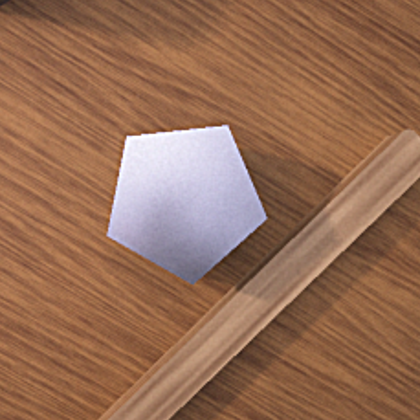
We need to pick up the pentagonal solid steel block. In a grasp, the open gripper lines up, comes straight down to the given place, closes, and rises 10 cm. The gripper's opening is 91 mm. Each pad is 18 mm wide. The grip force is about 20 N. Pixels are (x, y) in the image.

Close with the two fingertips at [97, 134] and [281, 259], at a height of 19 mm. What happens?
It's held firmly, and lifts cleanly.
